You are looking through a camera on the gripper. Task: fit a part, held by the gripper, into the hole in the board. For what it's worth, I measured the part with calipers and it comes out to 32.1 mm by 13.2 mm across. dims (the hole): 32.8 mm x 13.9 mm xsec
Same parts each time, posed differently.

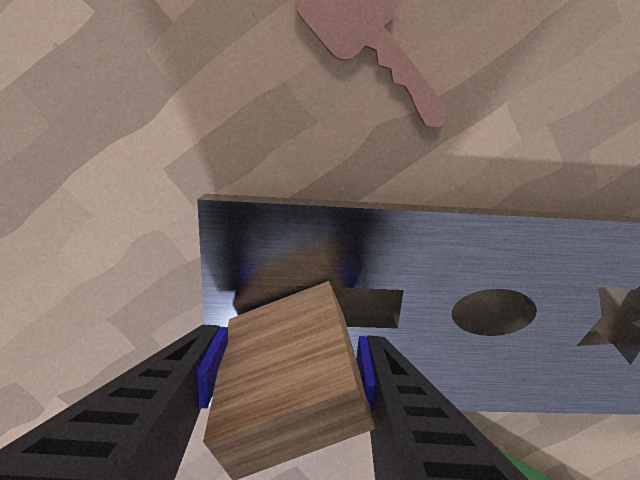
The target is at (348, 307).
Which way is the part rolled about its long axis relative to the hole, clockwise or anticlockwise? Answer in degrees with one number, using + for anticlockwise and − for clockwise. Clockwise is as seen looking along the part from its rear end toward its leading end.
24.0
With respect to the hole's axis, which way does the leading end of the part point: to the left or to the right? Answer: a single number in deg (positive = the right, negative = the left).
-4.6
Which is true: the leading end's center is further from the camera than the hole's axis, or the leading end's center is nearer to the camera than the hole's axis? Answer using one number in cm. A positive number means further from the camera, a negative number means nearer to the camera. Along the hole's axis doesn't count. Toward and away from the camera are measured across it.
0.10
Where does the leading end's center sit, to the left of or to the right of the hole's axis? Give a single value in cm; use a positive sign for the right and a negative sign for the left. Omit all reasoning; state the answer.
-1.91
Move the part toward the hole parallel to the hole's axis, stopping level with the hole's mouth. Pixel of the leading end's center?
(287, 313)

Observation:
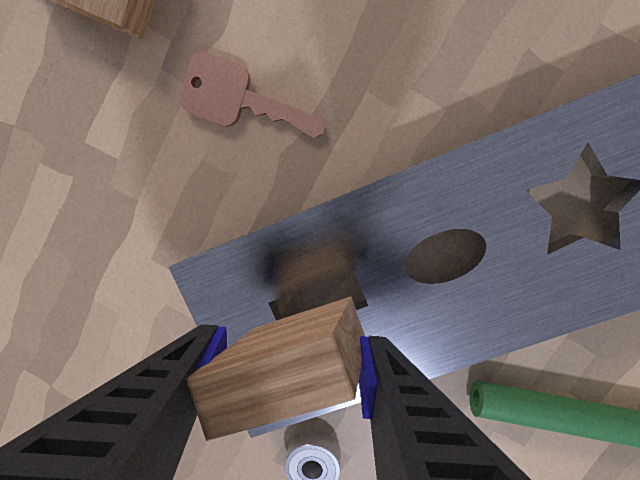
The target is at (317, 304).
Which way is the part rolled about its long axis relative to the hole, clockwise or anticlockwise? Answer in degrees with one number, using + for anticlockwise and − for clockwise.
-1.9
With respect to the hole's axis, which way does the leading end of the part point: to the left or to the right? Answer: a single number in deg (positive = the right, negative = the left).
7.4
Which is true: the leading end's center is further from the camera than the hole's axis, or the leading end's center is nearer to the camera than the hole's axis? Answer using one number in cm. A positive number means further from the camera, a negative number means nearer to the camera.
0.33
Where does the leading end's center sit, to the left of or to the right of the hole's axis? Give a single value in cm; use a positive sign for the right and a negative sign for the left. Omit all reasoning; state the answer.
-0.04
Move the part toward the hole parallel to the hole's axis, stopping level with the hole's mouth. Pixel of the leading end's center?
(314, 312)

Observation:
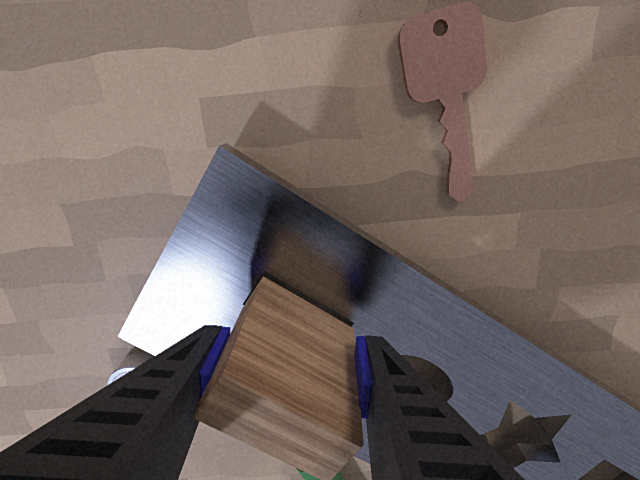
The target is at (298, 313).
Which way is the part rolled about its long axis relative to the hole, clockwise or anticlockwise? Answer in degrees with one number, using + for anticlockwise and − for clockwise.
0.0
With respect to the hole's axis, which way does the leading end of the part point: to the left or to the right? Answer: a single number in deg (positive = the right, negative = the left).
-0.1
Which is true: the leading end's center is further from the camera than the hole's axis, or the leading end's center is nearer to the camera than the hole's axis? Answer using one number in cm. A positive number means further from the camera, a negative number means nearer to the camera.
0.00
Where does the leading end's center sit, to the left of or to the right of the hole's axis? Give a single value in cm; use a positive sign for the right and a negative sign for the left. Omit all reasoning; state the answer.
0.01
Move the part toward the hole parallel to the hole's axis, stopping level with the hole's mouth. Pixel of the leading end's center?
(298, 313)

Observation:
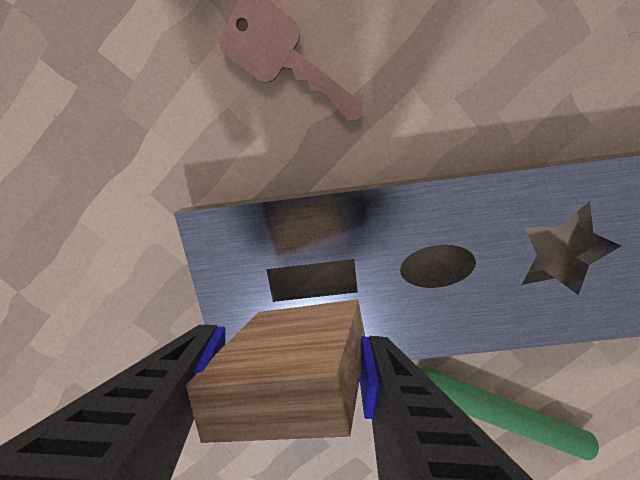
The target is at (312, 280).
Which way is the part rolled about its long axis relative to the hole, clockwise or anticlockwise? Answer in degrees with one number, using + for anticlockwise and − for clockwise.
5.0
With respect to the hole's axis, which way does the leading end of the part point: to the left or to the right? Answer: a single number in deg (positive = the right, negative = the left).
11.4
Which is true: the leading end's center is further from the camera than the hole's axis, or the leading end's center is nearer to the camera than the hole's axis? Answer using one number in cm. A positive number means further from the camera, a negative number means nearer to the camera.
0.25
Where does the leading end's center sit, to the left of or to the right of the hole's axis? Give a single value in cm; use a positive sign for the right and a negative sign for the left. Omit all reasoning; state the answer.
0.06
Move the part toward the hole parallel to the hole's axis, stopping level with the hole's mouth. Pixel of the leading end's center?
(313, 286)
